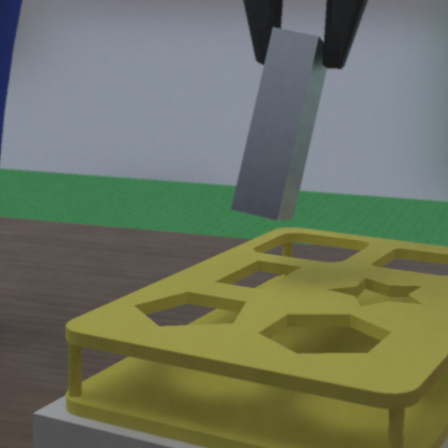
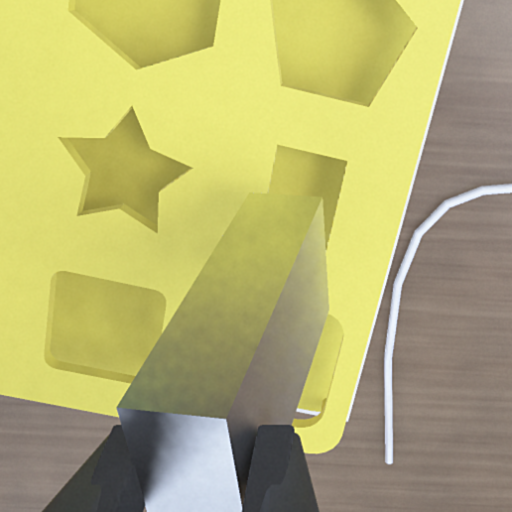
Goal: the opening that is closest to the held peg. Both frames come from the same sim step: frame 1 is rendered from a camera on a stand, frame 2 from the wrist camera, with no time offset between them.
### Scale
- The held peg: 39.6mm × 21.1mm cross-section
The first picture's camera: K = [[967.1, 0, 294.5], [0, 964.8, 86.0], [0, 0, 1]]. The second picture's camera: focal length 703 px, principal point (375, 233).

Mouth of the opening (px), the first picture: (259, 274)
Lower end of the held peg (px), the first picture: (263, 214)
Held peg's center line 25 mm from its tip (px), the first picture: (275, 160)
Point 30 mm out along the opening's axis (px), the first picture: (260, 208)
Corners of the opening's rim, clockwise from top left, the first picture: (214, 281), (257, 260), (301, 266), (261, 289)
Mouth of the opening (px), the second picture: (299, 212)
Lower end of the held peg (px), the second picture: (291, 253)
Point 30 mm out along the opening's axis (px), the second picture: (290, 246)
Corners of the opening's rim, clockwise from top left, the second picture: (277, 144), (348, 160), (320, 276), (253, 262)
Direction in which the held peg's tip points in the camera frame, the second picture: [0.15, -0.53, 0.83]
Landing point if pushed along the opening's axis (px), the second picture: (299, 222)
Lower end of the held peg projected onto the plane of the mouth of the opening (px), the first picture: (261, 272)
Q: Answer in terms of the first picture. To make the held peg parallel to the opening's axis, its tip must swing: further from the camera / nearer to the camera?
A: Further
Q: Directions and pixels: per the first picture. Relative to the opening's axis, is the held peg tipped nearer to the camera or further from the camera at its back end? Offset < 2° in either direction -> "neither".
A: Further
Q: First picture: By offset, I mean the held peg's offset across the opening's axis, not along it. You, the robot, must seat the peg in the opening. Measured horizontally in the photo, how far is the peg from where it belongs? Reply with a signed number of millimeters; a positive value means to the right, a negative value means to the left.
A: +1.1 mm
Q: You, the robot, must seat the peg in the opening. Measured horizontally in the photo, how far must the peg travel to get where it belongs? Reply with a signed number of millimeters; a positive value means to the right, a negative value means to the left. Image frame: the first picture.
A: -1.1 mm
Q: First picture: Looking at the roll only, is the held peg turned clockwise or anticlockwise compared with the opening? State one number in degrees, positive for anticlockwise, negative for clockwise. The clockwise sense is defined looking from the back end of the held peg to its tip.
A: 14
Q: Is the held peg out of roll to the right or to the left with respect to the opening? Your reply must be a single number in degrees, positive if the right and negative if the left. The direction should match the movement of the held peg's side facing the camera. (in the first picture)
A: 14
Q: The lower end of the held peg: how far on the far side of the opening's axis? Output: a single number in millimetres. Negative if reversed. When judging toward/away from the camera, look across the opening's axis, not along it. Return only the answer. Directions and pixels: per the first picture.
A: 3.4
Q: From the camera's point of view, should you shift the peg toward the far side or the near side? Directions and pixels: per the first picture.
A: The near side
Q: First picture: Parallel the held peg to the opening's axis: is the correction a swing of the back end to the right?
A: No
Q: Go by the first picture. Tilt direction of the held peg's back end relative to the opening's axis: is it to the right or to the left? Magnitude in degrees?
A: 12° right
